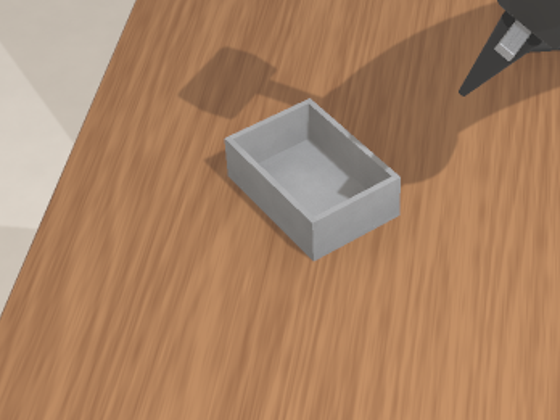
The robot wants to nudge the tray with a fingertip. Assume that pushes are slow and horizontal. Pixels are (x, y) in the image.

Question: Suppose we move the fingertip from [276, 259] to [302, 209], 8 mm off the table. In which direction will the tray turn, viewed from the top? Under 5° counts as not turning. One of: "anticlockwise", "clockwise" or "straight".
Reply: anticlockwise
